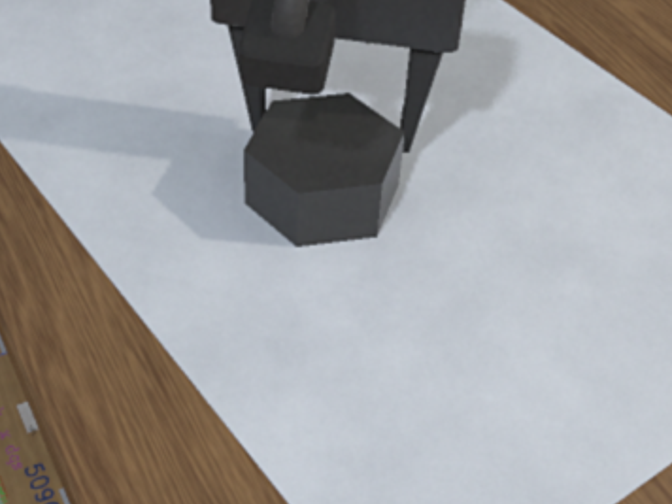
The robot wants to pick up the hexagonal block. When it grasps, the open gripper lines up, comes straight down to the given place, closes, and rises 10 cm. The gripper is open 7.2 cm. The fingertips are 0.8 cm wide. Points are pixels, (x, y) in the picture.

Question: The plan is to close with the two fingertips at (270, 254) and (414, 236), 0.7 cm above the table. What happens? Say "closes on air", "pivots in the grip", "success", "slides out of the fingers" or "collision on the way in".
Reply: closes on air
